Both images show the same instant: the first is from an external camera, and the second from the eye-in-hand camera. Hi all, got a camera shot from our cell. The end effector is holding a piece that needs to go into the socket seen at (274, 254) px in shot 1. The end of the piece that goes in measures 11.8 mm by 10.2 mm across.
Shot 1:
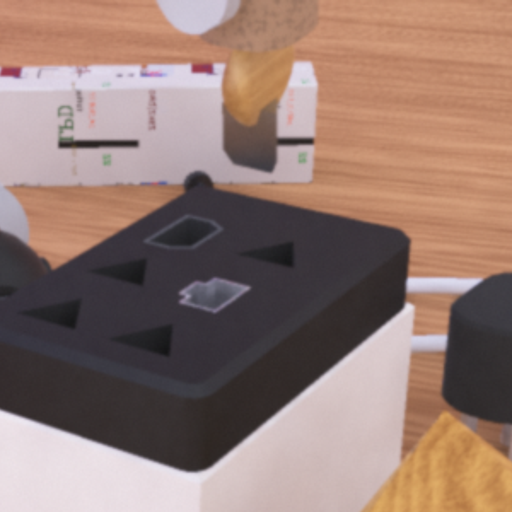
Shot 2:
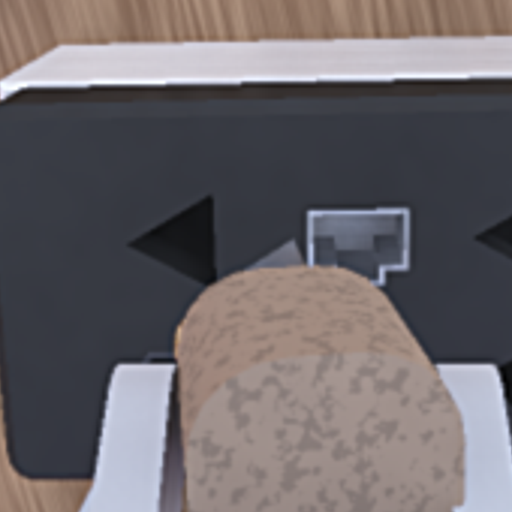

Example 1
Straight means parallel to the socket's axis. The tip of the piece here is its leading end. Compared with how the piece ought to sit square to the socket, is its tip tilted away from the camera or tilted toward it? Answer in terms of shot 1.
Away from the camera
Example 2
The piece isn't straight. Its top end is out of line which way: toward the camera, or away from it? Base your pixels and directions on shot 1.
toward
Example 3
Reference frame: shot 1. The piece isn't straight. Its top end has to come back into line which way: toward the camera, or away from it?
away
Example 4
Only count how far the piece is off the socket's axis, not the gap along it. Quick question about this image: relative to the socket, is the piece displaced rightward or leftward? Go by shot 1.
It's displaced leftward.
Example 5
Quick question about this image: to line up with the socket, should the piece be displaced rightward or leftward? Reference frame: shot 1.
It should be displaced rightward.
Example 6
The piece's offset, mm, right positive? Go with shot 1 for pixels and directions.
-3.7 mm
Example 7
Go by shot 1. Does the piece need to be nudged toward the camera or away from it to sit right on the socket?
Away from it
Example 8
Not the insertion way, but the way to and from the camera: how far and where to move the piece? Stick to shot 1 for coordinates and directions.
10.7 mm farther from the camera
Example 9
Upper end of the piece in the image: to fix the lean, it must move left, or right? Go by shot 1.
right
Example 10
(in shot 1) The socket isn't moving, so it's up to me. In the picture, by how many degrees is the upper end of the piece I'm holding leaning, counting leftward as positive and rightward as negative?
2°
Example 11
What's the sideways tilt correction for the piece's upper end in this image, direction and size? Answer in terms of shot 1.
Right, 2°
